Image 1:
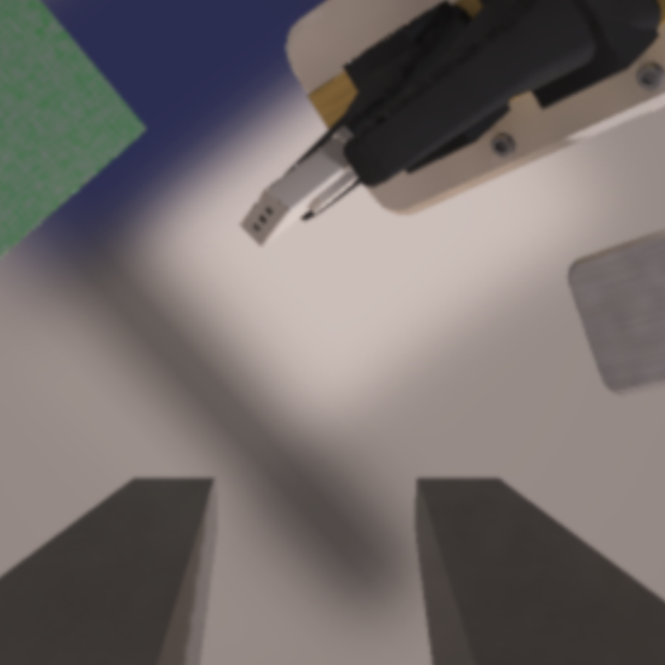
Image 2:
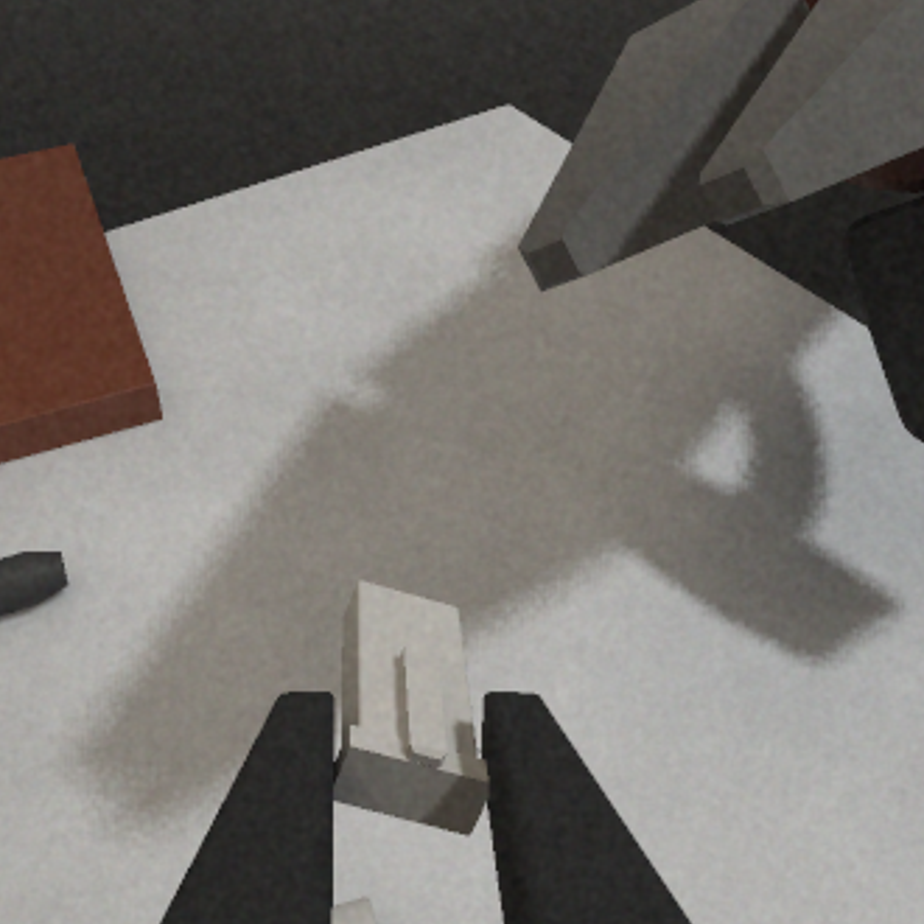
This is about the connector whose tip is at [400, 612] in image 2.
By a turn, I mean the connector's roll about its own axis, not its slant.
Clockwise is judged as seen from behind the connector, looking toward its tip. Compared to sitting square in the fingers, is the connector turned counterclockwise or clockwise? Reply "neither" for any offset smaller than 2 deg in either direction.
Clockwise
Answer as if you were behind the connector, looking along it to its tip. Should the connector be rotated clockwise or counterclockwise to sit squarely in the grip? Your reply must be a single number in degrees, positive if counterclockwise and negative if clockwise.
18
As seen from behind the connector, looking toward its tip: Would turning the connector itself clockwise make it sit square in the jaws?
No
